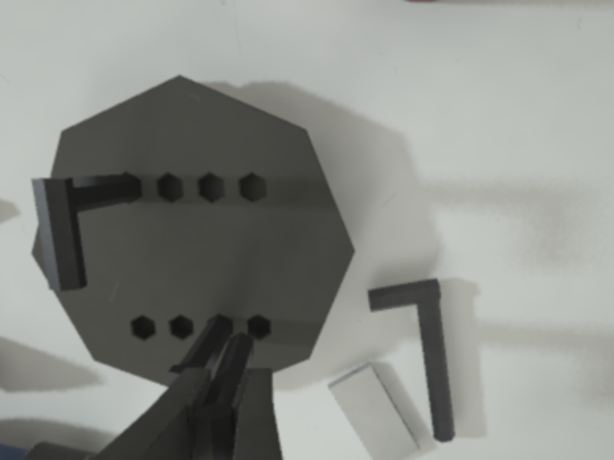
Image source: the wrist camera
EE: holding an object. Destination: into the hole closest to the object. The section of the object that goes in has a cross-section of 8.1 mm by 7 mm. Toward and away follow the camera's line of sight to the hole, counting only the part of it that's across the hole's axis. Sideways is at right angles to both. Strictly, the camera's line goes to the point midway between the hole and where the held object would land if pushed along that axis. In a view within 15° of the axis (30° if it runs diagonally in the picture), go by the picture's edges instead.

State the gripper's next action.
Swing the object's tail end 2.2° away from the camera, pivoting on its tip. Move the object 3 mm right and 1 mm toward the camera. Then slide it straight in.
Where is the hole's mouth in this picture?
(258, 327)
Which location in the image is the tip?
(242, 344)
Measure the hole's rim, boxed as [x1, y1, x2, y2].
[246, 315, 270, 339]
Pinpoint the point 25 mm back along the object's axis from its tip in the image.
(232, 373)
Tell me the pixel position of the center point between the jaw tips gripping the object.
(230, 393)
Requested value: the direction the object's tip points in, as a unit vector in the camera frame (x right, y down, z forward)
[-0.05, -0.28, 0.96]
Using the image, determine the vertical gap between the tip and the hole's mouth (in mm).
16 mm
